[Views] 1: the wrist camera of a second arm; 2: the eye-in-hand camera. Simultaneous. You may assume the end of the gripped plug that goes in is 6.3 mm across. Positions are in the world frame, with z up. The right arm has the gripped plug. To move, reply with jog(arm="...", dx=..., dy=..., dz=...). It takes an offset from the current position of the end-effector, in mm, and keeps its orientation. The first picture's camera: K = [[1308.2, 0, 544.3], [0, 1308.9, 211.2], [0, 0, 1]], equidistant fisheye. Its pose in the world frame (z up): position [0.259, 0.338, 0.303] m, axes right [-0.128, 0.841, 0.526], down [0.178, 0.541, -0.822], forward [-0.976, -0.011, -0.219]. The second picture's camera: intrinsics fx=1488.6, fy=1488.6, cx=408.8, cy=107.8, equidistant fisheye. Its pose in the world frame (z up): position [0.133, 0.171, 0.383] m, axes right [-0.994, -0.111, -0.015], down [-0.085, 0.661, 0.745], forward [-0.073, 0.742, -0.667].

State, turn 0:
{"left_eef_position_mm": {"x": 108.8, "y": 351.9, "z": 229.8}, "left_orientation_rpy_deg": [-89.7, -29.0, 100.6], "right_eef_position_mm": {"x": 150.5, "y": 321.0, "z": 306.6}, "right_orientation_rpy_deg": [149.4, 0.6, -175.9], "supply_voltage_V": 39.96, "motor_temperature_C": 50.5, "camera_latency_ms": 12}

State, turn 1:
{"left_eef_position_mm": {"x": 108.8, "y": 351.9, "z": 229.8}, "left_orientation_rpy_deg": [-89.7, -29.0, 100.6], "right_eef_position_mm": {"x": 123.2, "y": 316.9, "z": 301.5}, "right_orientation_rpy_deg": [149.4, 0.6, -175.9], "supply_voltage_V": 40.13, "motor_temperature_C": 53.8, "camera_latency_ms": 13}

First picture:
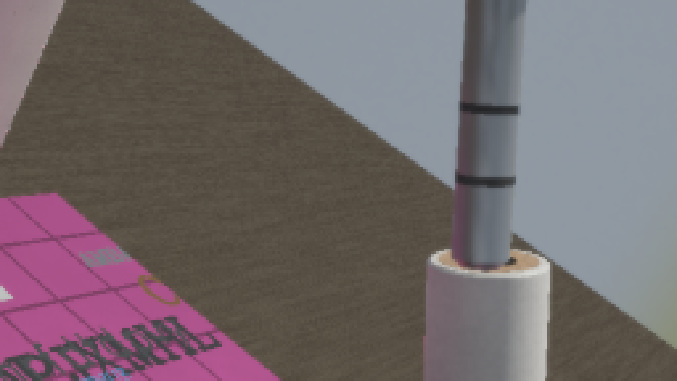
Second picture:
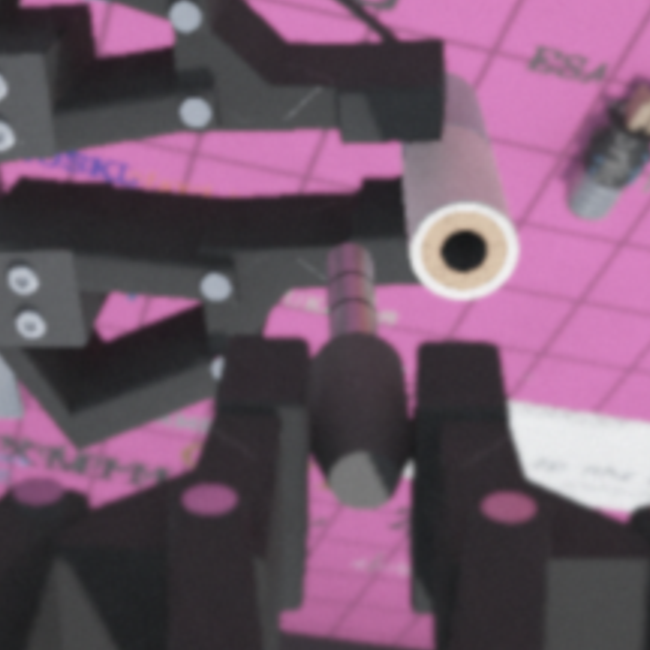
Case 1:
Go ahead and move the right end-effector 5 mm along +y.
jog(arm="right", dx=0.0, dy=5.0, dz=0.0)
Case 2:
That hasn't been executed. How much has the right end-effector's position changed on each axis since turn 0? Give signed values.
{"x": -27.3, "y": -4.1, "z": -5.1}
